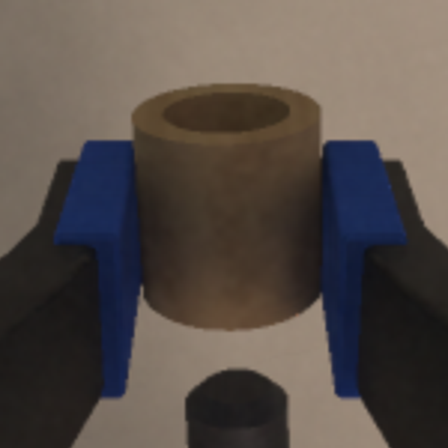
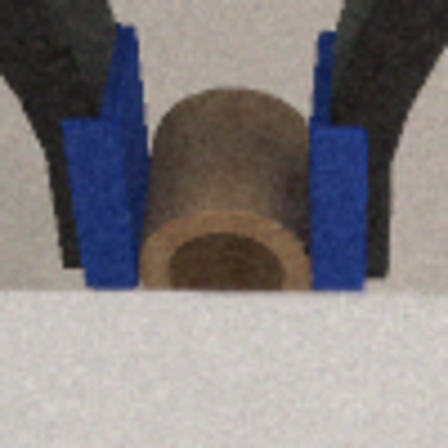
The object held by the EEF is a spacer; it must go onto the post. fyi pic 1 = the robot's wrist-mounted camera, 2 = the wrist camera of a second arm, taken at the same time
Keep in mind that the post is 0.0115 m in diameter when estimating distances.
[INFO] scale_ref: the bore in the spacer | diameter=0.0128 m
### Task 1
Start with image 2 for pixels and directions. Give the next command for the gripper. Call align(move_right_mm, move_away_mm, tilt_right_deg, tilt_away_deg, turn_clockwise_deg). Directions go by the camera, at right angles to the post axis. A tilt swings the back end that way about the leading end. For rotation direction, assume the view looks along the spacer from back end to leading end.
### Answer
align(0.0, 0.0, 0, 0, 0)
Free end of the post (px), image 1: (236, 385)
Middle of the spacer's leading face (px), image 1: (232, 289)
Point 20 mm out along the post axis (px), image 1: (230, 218)
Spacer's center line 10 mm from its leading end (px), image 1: (229, 201)
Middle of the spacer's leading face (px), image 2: (225, 274)
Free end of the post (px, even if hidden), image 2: (219, 358)
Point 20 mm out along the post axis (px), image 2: (230, 222)
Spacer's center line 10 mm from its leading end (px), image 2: (230, 209)
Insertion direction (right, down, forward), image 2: [0.00, 0.74, -0.67]
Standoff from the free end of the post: 11.9 mm
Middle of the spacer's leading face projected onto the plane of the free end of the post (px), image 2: (219, 358)
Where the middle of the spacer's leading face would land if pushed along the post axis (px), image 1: (236, 385)

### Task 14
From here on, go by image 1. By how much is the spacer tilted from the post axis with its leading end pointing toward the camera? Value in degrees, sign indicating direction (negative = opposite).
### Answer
0
